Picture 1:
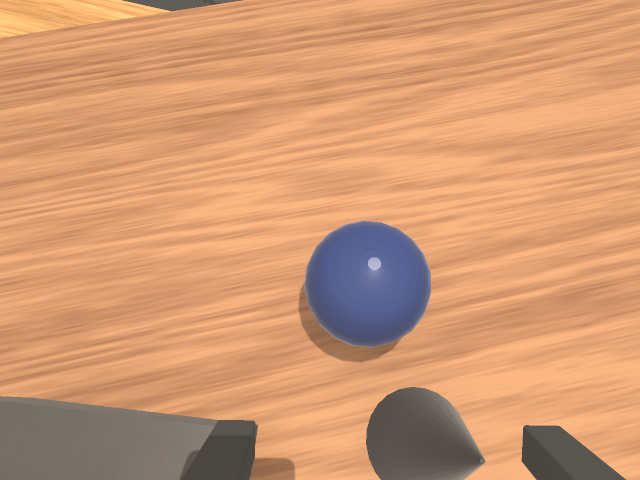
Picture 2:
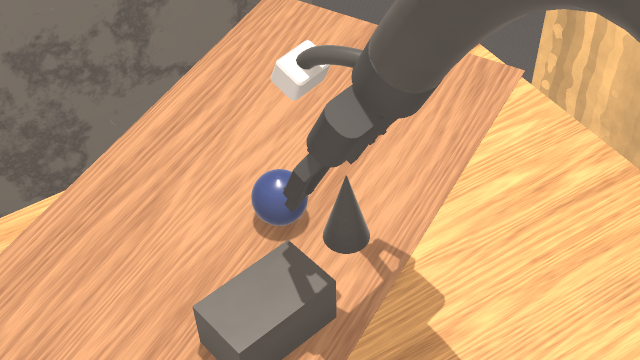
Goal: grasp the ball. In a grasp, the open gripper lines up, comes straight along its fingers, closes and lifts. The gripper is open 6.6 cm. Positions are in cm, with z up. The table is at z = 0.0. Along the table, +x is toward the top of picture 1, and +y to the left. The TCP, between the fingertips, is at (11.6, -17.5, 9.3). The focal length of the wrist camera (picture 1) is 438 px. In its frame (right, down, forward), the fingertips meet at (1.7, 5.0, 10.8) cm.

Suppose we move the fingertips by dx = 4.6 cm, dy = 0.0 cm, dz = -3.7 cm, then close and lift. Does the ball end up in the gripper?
No

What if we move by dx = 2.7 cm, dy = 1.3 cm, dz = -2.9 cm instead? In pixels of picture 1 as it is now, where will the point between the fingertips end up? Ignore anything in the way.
(332, 345)
